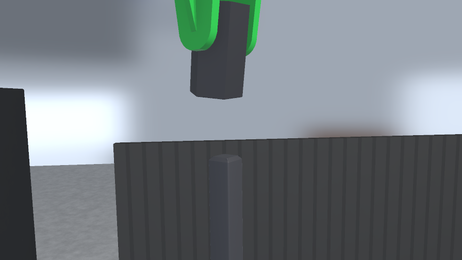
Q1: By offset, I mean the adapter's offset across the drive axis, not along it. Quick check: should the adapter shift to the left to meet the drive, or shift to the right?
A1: It should shift to the right.
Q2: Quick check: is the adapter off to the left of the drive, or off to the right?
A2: It's off to the left.
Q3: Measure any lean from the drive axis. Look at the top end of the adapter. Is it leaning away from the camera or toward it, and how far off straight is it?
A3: Toward the camera, 10 degrees
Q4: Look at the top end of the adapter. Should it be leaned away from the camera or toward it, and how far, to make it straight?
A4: Away from the camera, 10 degrees
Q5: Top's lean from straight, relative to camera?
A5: 10° toward the camera.
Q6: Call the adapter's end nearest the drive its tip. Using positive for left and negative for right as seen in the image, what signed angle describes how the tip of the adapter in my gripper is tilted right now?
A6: 5°
